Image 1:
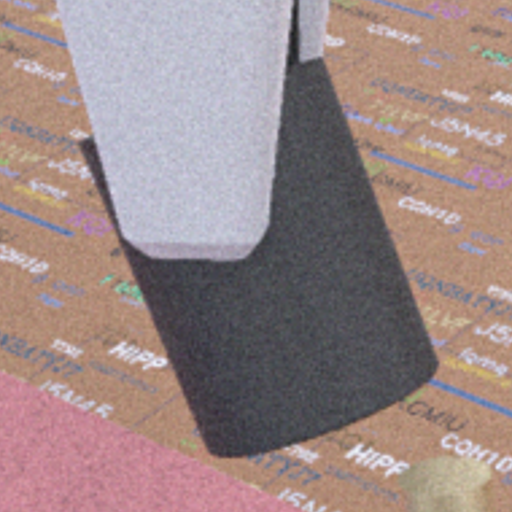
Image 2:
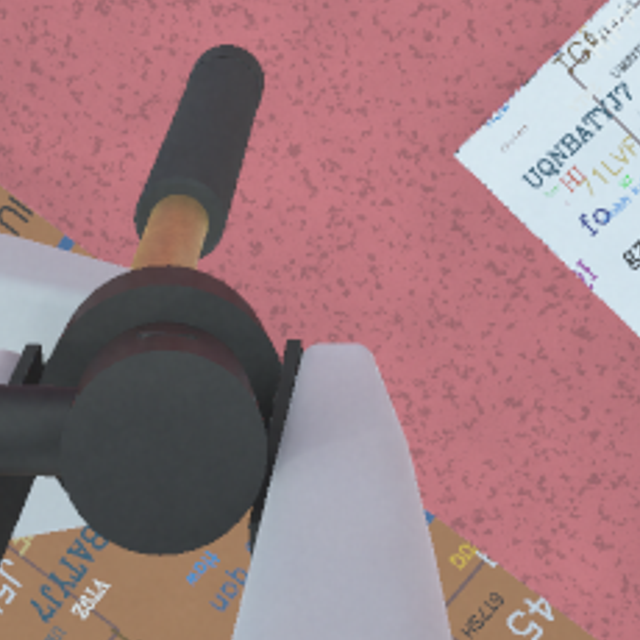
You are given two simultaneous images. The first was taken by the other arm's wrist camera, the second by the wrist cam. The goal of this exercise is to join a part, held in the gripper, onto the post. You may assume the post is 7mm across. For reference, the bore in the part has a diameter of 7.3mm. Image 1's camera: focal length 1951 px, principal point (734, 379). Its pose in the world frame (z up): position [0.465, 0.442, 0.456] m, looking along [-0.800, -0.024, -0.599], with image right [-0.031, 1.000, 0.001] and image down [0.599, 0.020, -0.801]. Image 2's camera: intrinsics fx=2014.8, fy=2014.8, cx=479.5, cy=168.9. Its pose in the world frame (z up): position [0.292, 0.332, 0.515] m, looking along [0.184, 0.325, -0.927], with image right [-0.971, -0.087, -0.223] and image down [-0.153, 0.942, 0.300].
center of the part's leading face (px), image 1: (325, 408)
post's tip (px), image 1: (444, 475)
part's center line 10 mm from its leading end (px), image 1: (277, 287)
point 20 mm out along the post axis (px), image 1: (418, 217)
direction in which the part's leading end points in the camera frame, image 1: [0.31, 0.92, 0.26]
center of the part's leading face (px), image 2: (164, 372)
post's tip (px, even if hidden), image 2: (98, 456)
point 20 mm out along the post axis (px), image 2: (62, 562)
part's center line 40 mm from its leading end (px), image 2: (164, 439)
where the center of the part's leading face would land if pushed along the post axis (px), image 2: (168, 358)
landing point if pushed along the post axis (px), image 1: (330, 446)
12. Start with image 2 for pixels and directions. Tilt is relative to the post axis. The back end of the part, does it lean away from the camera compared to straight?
No
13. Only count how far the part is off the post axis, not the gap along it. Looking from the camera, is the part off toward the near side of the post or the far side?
Near side
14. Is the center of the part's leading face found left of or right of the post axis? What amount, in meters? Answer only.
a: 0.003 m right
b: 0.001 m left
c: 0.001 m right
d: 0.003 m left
a
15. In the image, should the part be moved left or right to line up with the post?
Left
